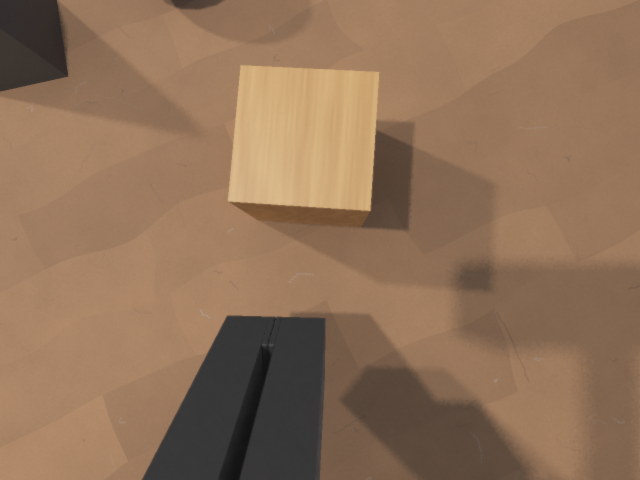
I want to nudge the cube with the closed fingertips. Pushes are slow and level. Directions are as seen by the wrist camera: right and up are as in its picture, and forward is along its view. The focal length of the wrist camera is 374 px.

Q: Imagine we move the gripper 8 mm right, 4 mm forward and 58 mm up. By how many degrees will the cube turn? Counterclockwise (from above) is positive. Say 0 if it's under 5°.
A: 0
